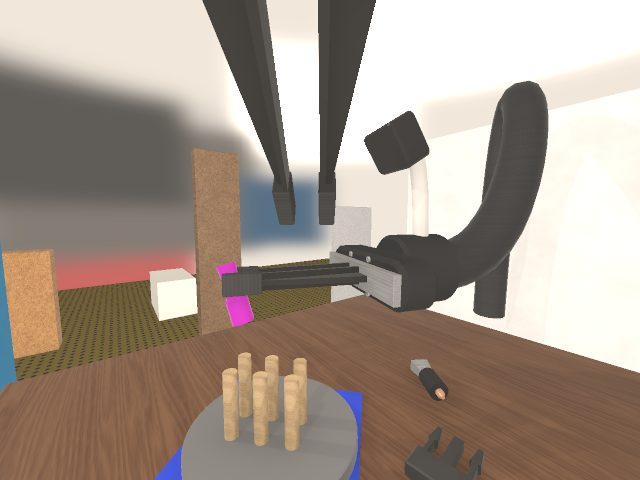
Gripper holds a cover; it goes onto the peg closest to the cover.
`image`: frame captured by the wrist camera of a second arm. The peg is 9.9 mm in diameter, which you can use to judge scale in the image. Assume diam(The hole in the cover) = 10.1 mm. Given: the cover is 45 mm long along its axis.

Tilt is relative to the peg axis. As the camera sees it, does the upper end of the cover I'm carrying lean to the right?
No

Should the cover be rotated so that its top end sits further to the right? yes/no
yes

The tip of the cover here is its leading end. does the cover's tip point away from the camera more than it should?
no

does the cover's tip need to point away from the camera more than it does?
yes
